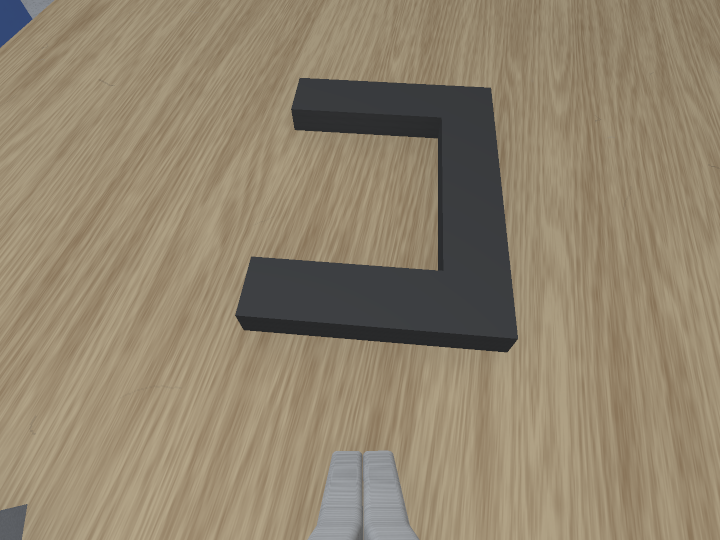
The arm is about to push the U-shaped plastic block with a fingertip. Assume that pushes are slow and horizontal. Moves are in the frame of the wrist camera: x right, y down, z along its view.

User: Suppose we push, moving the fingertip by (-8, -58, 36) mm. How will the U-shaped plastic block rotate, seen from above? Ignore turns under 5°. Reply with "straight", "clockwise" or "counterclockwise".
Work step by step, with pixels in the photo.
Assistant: The push goes from (362, 467) to (341, 283).
In the photo, it goes mostly up.
The center of mass is at (410, 192).
The push's line passes left of the center of mass.
Pushing up, left of the center of mass, turns it clockwise.
Answer: clockwise
